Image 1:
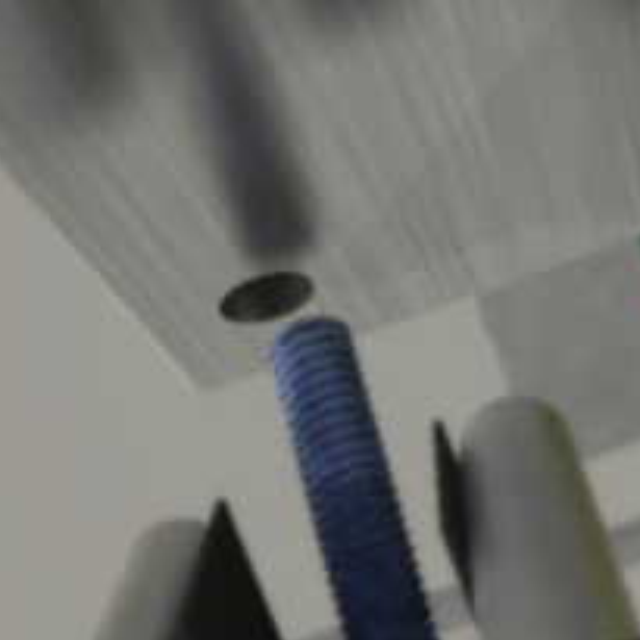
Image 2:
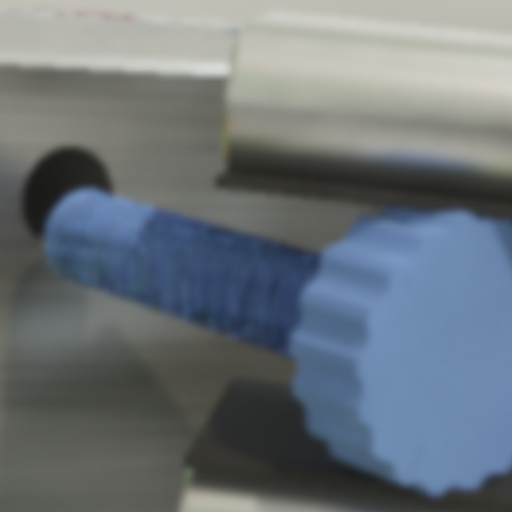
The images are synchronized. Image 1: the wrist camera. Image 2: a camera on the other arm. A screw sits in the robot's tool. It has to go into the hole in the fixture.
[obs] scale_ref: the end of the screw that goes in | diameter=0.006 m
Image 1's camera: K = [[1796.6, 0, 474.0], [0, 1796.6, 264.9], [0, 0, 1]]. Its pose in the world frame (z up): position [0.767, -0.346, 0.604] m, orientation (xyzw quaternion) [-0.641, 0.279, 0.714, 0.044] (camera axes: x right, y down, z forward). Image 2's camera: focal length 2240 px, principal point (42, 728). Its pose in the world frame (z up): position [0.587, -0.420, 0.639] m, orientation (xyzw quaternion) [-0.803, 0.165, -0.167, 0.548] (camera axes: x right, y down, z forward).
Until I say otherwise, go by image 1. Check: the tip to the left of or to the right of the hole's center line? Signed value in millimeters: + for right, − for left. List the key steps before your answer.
Tip at (308, 338), hole at (267, 298)
Gap along the axis ≈ 3.6 mm
Pushed straight in, it lands at (294, 292)
Its miss has a component of 27.8 px right
Scale that way ≈ 14.55 px/mm
Offset = 27.8 / 14.55 = 1.9 mm
Final answer: 1.9

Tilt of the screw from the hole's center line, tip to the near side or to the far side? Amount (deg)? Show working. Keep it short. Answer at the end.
If it were straight, the screw would be seen about 64° from end-on
It's seen about 60° from end-on
Its back end leans 64 - 60 = 4° to the near side, so its tip points to the far side
Final answer: far side, 4 degrees
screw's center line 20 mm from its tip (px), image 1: (381, 604)
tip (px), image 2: (82, 236)
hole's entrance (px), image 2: (67, 198)
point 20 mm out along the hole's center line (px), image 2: (224, 250)
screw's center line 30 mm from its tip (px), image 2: (370, 326)
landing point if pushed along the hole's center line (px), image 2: (56, 227)
